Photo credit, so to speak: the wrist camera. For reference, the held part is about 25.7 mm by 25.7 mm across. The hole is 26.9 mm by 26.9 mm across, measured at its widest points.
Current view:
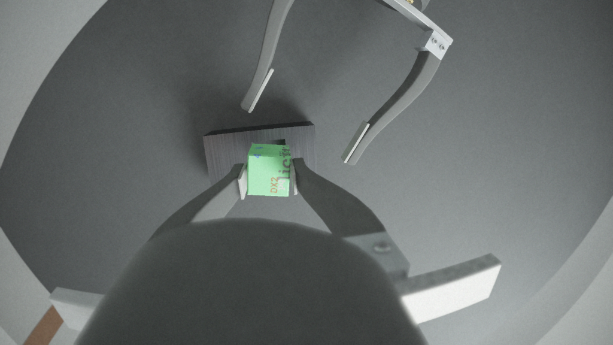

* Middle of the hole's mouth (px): (269, 157)
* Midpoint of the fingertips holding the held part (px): (269, 168)
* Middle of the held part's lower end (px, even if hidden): (269, 161)
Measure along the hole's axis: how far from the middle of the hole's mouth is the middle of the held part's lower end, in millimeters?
Can't tell exactly when looking along the axis: roughly 17 to 39 mm. A look from the side would help.
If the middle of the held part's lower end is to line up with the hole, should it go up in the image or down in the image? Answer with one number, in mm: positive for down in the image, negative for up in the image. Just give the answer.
+2.0
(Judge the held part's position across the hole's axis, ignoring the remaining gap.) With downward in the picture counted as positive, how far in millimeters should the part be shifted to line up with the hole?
+2.0 mm
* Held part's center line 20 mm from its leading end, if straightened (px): (269, 169)
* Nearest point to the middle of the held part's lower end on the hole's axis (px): (268, 164)
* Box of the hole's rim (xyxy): [251, 138, 287, 174]
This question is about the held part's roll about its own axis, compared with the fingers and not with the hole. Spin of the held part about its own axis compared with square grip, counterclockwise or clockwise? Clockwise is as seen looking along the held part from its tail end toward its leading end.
Clockwise
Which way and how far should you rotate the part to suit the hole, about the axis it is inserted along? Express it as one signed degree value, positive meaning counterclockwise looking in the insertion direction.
+9°
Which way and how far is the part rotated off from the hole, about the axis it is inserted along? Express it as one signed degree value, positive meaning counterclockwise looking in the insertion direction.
-9°
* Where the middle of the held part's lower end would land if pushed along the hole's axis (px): (270, 154)
